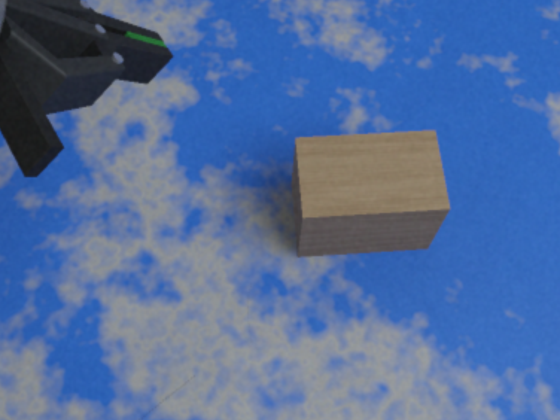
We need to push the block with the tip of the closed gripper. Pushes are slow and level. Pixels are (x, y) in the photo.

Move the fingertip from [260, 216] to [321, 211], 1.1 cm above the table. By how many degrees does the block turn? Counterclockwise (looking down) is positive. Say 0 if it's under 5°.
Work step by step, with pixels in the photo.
In the photo, it goes mostly right.
The center of mass is at [364, 195]. Projected to the push's height, it's at [360, 209].
The push's line passes through the center of mass.
Pushing right, through the center of mass, slides it with almost no turn.
Answer: 0
